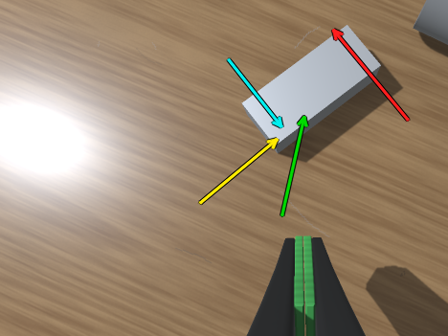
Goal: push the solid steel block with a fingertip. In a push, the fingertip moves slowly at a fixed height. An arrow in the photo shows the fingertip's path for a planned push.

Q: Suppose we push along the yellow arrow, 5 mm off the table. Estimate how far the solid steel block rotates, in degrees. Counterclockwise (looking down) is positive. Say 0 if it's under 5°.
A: 0
